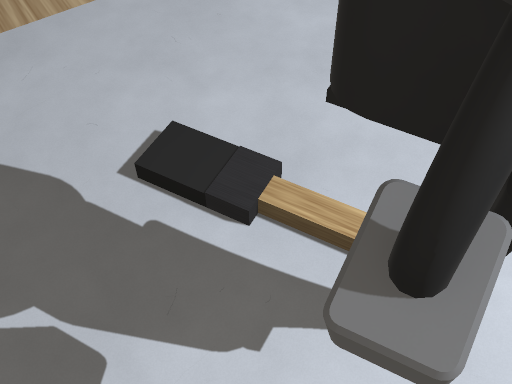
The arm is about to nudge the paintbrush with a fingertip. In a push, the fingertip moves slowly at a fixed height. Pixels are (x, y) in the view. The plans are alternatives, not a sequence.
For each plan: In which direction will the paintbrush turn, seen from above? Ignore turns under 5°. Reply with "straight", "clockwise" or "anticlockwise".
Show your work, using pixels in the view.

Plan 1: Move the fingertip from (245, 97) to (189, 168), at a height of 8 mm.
Center of mass: (268, 194)
Looking along the push, its line passes 46 mm right of the center of mass.
Pushing on the right turns it counterclockwise.
Answer: anticlockwise

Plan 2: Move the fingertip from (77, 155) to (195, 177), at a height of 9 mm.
Center of mass: (268, 194)
The line of the push goes through the center of mass.
That leaves almost no lever to turn it.
Answer: straight

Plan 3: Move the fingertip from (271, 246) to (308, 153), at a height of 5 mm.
Center of mass: (268, 194)
Looking along the push, its line passes 12 mm right of the center of mass.
Pushing on the right turns it counterclockwise.
Answer: anticlockwise

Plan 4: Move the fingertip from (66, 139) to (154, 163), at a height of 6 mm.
Center of mass: (268, 194)
Looking along the push, its line passes 1 mm right of the center of mass.
That leaves almost no lever to turn it.
Answer: straight
